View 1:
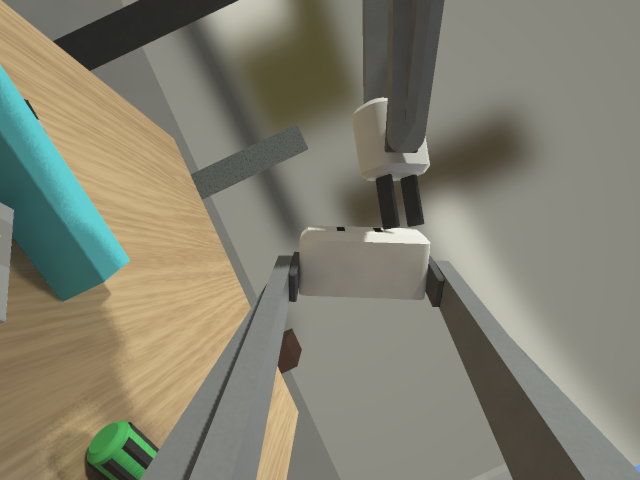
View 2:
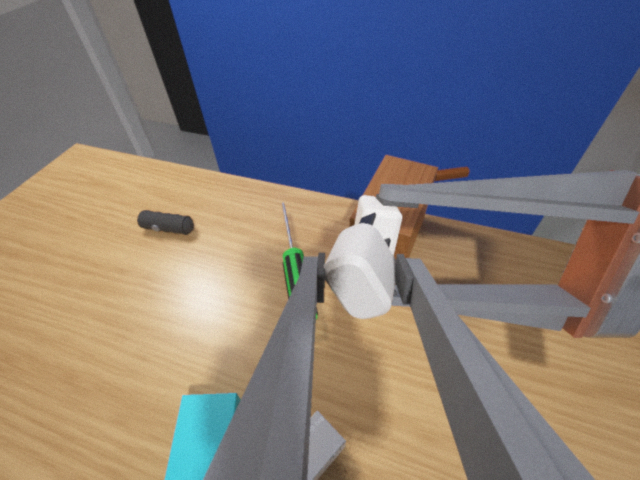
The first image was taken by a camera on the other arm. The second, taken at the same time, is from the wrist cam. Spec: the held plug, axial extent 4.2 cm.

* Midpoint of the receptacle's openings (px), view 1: (359, 229)
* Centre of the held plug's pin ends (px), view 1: (404, 227)
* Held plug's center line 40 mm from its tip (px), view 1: (386, 113)
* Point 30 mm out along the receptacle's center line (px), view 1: (364, 138)
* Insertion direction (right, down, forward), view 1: [-0.02, 0.98, 0.22]
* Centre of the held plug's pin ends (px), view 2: (376, 228)
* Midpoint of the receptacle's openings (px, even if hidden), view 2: (372, 261)
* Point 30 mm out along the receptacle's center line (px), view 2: (382, 299)
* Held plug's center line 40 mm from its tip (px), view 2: (356, 288)
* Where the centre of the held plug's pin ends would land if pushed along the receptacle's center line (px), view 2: (376, 227)
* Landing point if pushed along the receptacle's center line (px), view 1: (403, 230)
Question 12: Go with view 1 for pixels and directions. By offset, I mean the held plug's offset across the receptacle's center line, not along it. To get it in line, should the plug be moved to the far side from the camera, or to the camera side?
To the camera side, 4 mm.
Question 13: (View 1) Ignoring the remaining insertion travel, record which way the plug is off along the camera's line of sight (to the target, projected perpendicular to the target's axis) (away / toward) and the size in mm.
Away, 4 mm
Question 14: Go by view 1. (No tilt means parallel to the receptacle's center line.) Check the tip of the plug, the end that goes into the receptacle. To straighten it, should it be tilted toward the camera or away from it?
Away from it
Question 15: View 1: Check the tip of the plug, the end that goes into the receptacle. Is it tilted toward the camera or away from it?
Toward the camera
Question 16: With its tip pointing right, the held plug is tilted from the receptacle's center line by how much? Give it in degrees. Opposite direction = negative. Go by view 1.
12
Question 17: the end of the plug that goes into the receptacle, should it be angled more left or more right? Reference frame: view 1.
left
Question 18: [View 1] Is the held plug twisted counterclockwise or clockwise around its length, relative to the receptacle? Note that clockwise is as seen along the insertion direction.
Counterclockwise
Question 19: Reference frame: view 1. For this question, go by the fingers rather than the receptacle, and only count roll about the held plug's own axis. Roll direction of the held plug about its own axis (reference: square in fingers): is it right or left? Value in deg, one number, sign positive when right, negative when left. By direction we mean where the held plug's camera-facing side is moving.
33
